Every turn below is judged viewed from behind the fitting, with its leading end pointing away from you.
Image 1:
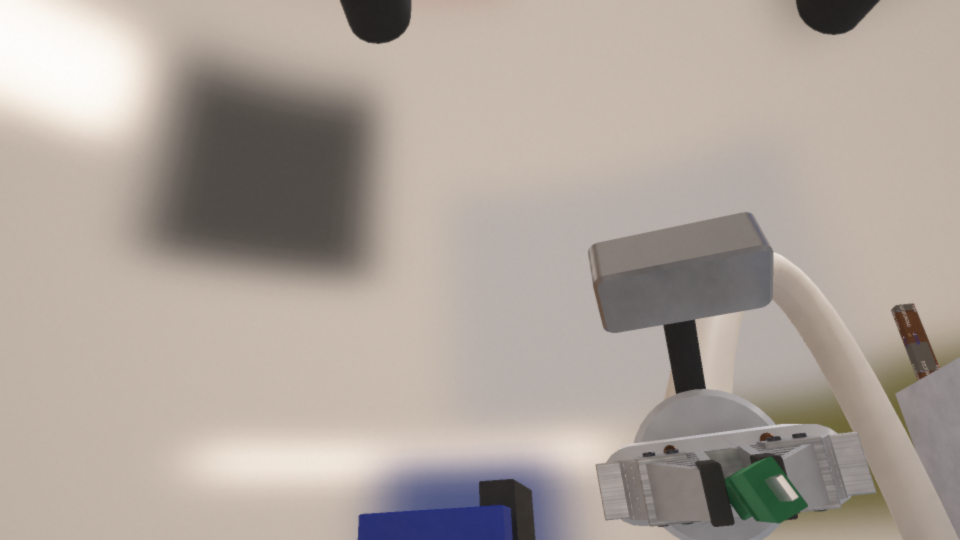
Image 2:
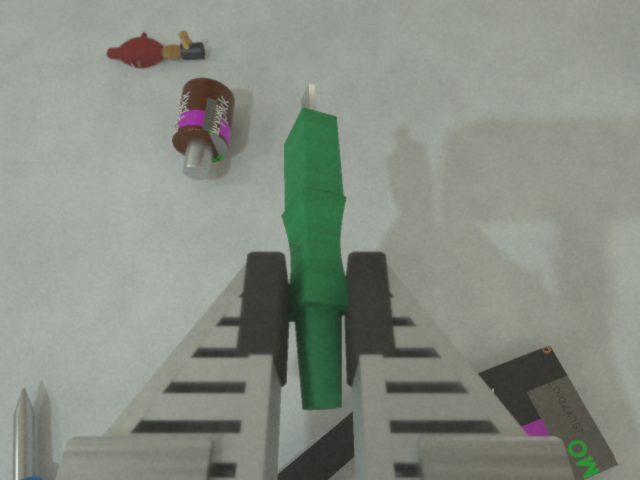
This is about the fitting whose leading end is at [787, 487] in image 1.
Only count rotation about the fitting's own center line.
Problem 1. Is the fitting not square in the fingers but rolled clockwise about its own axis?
Yes

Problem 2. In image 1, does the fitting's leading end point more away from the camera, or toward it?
Toward
